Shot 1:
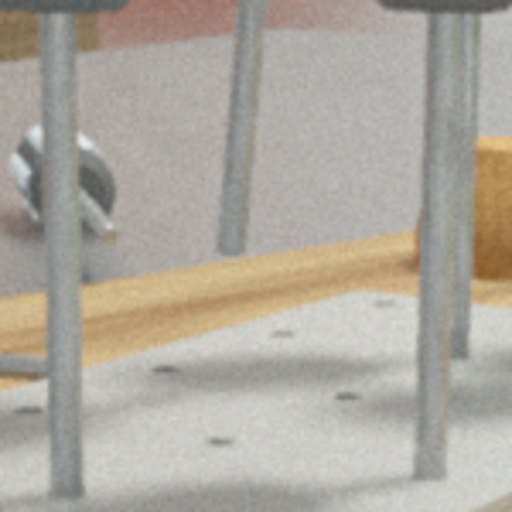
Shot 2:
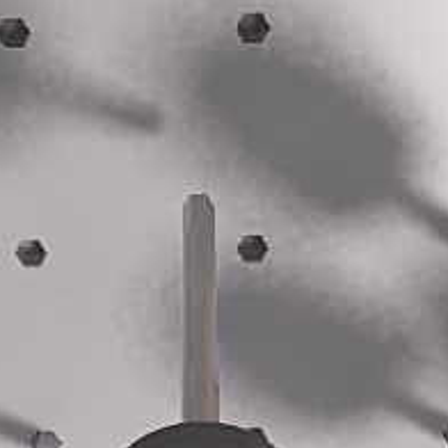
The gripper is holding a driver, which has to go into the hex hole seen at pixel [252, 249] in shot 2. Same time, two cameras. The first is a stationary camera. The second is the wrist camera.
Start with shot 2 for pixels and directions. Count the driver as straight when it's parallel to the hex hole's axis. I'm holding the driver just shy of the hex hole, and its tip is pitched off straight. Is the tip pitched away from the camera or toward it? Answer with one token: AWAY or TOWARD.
TOWARD
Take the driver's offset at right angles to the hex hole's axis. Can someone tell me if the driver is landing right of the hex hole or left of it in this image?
It's landing left of it.
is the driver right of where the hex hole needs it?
no
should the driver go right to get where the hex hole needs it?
yes
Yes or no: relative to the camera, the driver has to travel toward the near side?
No
